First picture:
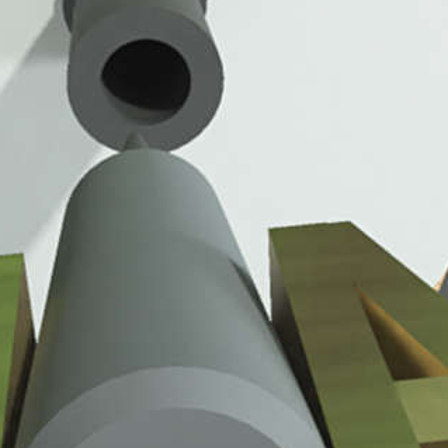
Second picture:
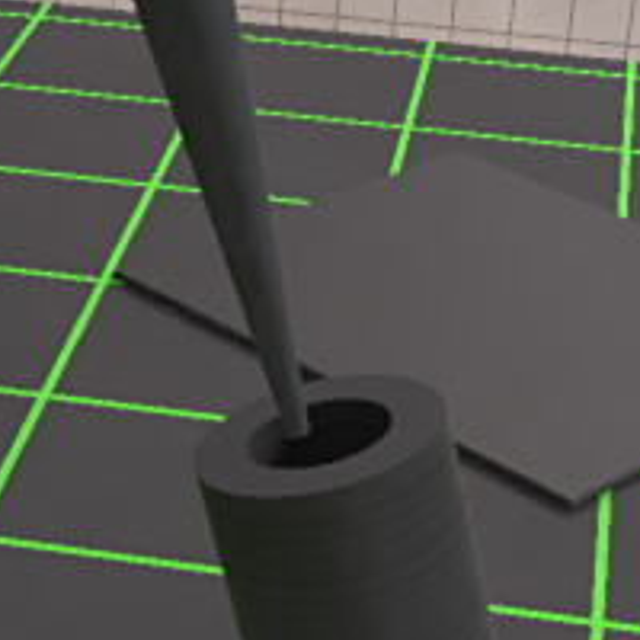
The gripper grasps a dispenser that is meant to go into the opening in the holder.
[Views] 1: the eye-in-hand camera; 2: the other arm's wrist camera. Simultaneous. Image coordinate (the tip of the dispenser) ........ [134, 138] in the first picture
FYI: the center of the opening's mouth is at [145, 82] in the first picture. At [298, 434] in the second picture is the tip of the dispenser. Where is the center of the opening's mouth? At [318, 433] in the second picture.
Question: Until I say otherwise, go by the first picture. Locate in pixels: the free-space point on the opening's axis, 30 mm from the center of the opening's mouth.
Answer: [160, 191]

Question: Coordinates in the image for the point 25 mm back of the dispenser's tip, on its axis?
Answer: [139, 187]

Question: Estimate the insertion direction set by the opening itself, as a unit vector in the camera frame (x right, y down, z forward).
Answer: [-0.07, -0.23, 0.97]

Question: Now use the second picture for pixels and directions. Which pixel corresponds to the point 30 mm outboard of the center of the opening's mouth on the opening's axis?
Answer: [220, 31]

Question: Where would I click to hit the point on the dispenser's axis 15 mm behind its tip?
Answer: [243, 224]

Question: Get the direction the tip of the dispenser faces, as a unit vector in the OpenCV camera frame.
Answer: [0.27, 0.93, 0.25]

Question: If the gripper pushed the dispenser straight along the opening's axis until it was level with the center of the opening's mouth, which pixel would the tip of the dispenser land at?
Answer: [307, 472]

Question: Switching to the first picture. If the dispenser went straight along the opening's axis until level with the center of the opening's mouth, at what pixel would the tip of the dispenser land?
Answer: [133, 129]

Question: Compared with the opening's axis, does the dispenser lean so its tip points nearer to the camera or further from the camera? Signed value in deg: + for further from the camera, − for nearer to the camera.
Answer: +12

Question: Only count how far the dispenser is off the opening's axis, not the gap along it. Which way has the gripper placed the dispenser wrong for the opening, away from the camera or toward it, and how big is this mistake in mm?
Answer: Away from the camera, 5.6 mm.

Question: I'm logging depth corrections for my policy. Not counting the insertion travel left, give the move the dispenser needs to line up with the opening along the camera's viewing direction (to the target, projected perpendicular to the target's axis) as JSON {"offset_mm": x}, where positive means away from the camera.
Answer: {"offset_mm": -5.6}

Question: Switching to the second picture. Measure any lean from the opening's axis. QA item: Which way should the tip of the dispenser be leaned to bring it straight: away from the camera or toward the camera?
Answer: The tip should be leaned 12° away from the camera.

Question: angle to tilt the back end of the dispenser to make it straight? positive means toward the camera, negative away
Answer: +12°
